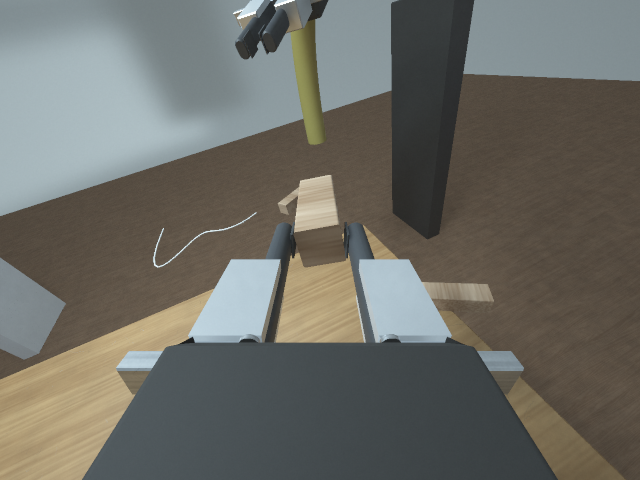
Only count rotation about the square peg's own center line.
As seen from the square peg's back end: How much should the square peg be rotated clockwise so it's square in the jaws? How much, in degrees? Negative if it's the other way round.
11
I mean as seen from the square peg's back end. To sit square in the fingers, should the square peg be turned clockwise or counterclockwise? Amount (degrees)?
clockwise, 11°
